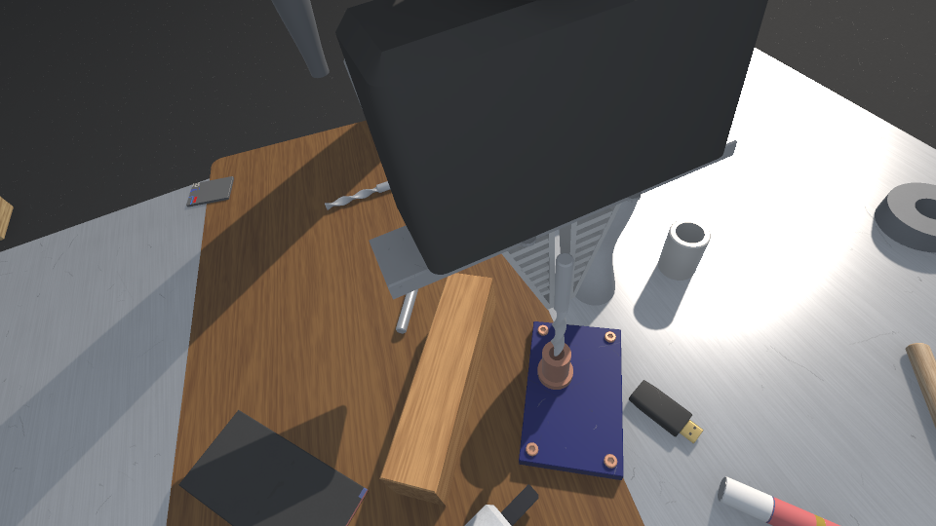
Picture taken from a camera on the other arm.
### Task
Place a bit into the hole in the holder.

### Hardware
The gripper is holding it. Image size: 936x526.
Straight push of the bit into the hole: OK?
Yes. It's lined up and straight, so slide it straight in.

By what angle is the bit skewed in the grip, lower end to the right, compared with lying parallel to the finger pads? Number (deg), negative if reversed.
0

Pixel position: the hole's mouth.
(556, 353)

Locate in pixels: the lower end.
(556, 350)

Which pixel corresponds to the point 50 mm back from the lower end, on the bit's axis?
(562, 289)

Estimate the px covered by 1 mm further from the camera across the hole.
2.0

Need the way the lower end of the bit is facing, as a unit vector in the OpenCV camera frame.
[0.11, 0.60, 0.79]

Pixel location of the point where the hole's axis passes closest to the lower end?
(557, 350)

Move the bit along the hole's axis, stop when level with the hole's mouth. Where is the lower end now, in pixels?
(556, 353)
